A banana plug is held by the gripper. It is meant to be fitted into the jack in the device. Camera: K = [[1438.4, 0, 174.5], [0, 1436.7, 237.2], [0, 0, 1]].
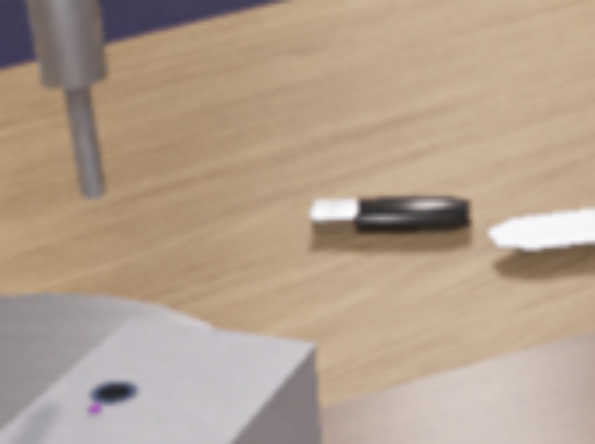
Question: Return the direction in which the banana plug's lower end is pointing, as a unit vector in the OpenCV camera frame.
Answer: [0.13, 0.92, 0.36]
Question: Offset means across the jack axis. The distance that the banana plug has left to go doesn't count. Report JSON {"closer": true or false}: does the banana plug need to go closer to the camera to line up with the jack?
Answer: {"closer": true}
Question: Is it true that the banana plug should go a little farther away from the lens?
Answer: No
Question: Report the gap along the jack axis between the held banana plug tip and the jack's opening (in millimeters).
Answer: 18.0
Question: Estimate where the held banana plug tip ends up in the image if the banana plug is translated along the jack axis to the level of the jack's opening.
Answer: (107, 305)
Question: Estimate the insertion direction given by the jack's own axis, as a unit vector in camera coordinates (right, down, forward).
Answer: [0.09, 0.92, 0.38]
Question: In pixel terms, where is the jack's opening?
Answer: (113, 392)
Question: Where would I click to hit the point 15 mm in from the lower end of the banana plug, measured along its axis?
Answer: (78, 99)
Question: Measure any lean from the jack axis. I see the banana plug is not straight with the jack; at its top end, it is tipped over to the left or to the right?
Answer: It is tipped to the left.
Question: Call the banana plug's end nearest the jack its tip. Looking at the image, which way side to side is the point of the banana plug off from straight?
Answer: Right
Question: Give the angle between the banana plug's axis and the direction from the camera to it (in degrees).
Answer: 71
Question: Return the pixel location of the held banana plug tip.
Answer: (93, 196)
